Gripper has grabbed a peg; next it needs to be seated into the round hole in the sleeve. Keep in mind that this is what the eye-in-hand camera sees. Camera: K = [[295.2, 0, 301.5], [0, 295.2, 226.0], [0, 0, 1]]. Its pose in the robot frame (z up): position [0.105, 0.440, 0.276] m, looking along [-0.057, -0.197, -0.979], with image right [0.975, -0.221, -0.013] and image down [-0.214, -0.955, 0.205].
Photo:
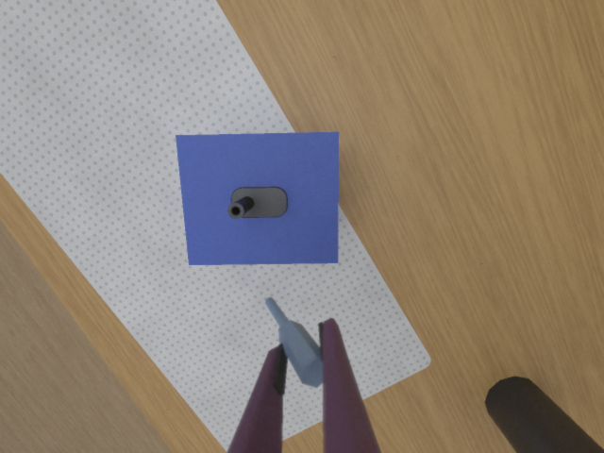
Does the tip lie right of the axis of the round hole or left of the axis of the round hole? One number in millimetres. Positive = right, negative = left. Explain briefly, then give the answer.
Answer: Tip at (269, 301), round hole at (235, 210)
Gap along the axis ≈ 31.4 mm
Pushed straight in, it lands at (276, 275)
Its miss has a component of 38.7 px right
Scale that way ≈ 1.89 px/mm
Offset = 38.7 / 1.89 = 20.5 mm
So: 20.5
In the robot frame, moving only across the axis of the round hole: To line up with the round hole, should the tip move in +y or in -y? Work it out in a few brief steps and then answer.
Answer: Move right ≈ -20.5 mm, along [0.98, -0.22, 0.00]
Move down in the image ≈ -34.8 mm, along [-0.22, -0.98, 0.00]
y: -20.5 × -0.22 + -34.8 × -0.98 = 38.6 mm
So: +y
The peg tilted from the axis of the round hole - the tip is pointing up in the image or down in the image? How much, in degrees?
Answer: 5° down
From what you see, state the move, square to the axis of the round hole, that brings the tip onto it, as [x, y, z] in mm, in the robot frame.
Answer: [-12.3, 38.5, 0.0]
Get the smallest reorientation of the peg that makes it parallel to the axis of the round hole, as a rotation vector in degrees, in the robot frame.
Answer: [1, -21, 0]
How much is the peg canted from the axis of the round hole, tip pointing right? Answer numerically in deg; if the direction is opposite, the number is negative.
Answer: -20
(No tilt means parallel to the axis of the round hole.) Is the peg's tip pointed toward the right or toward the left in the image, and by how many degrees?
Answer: Toward the left, 20°
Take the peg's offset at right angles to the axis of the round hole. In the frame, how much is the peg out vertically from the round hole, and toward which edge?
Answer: 34.8 mm, toward the bottom edge
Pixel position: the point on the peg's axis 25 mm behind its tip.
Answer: (285, 325)
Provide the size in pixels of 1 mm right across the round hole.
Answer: 1.9
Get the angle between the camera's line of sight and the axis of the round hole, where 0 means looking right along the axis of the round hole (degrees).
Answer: 16
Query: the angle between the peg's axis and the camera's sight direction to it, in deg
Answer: 24
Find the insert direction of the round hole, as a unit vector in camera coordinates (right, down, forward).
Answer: [0.01, -0.21, 0.98]
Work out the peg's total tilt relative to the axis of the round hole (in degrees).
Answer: 21
